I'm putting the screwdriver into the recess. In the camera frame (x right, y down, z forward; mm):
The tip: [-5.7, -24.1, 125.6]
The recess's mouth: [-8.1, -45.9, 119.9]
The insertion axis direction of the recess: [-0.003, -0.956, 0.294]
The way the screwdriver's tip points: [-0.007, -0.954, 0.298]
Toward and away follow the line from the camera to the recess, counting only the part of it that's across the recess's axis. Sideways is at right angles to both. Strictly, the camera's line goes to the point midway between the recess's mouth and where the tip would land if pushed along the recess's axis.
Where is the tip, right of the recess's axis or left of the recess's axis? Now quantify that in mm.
3 mm right
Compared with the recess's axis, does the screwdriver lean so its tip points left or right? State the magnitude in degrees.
0°
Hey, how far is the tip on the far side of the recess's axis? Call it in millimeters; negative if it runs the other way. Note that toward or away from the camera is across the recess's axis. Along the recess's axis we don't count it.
12
